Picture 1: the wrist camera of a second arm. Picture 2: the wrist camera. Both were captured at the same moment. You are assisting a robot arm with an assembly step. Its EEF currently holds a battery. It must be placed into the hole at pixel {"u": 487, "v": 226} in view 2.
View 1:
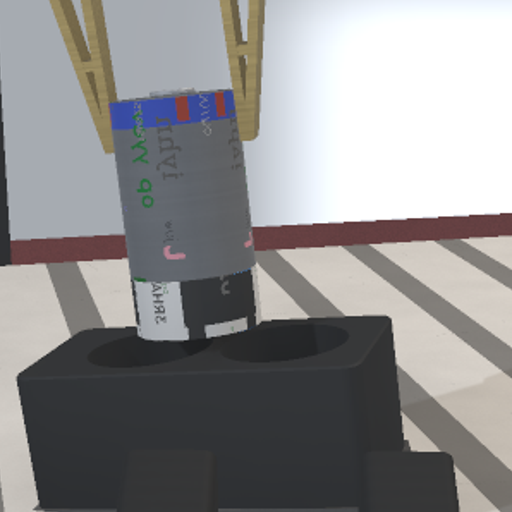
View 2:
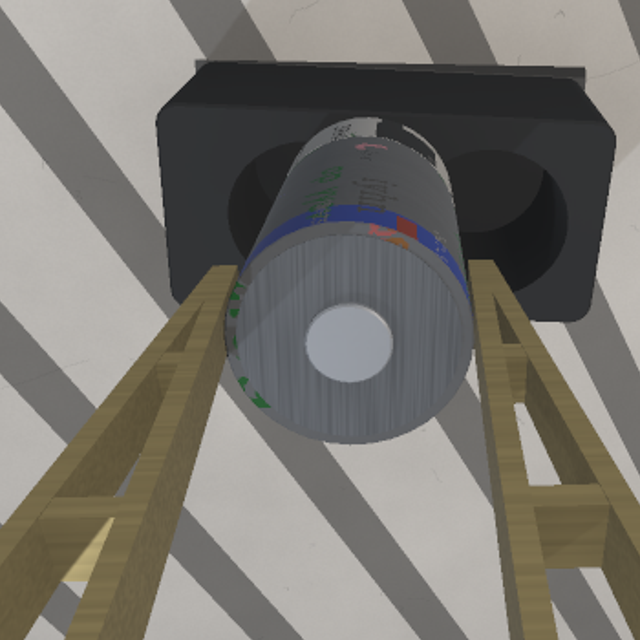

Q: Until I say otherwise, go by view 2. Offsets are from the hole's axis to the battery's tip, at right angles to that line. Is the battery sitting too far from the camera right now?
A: No
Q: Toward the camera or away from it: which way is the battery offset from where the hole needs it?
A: Toward
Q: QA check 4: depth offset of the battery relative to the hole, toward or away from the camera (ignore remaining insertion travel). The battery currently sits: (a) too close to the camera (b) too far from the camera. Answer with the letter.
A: a
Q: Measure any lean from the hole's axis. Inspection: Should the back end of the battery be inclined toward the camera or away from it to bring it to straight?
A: The back end should be inclined 4° away from the camera.
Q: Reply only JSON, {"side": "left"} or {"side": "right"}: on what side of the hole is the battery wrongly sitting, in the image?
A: {"side": "left"}
